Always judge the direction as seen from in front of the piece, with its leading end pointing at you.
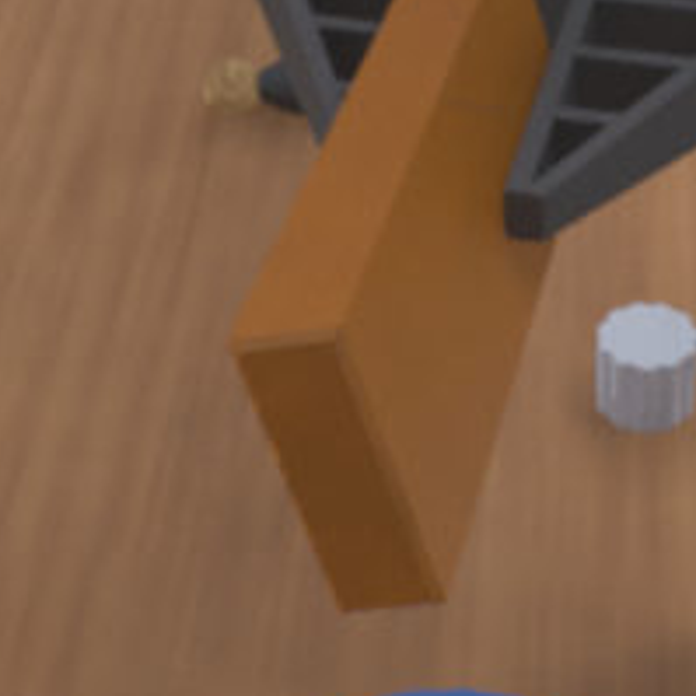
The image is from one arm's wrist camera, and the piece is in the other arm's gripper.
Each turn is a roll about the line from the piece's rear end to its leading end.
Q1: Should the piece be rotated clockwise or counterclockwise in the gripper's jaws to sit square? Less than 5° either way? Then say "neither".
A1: clockwise
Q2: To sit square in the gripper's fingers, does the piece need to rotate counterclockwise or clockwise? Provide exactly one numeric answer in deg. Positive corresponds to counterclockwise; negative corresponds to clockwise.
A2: -17
